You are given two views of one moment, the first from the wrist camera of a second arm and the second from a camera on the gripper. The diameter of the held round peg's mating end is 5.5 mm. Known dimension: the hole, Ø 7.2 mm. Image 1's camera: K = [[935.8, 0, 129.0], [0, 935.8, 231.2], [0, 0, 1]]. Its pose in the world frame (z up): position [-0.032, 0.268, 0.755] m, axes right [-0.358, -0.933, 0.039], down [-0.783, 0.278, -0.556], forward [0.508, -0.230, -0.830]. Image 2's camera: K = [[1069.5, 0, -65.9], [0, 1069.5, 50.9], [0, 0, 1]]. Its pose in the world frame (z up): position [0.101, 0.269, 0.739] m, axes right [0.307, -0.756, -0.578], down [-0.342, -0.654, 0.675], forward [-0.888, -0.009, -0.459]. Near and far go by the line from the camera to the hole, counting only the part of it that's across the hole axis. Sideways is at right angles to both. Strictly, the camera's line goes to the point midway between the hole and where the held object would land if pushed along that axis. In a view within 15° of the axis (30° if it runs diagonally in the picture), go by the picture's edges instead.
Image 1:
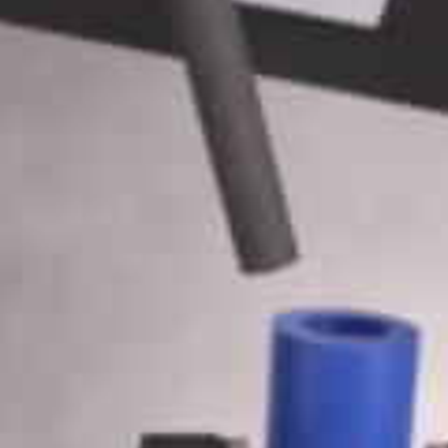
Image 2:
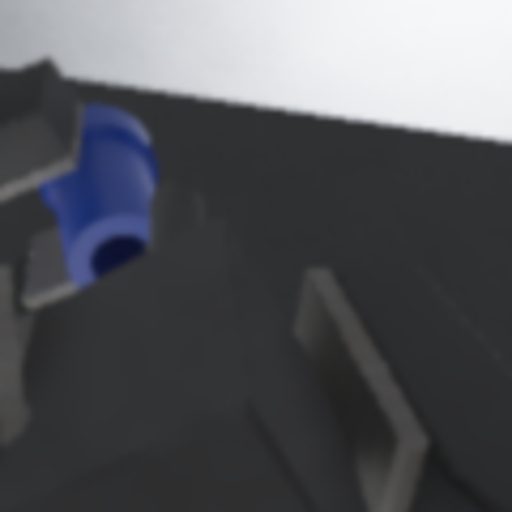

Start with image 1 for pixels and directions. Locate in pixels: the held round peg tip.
x=269, y=263

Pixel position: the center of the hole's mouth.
x=345, y=325

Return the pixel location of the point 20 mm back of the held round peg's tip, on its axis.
x=212, y=44

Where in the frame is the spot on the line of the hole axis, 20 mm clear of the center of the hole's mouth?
x=362, y=74

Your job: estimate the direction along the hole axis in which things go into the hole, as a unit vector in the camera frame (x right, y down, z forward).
[-0.03, 0.99, 0.17]

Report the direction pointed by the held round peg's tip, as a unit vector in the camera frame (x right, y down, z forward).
[0.28, 0.94, 0.21]

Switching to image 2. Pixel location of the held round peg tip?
x=176, y=205

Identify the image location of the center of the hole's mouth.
x=122, y=261

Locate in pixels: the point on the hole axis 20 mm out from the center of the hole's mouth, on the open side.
x=158, y=386

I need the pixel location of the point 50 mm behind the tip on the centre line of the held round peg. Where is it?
x=186, y=477

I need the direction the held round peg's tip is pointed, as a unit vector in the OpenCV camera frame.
[0.21, -0.18, 0.96]

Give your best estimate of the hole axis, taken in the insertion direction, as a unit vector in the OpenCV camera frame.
[-0.01, -0.40, 0.91]

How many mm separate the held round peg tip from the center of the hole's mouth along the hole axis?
3.1 mm

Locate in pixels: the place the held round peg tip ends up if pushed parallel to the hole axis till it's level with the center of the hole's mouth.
x=170, y=189

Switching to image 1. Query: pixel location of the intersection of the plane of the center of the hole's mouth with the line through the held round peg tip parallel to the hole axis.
x=268, y=297

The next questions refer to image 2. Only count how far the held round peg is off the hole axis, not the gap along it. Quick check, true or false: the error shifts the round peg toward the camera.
True

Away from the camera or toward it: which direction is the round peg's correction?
Away from the camera.

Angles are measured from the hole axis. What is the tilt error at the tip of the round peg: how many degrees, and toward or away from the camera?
16.4° away from the camera

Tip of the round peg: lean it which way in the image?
Left

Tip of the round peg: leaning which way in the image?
Right

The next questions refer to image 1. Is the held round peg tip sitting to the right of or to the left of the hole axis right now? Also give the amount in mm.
left, 6.6 mm

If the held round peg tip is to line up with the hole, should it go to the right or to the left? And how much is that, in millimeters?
right, 6.6 mm
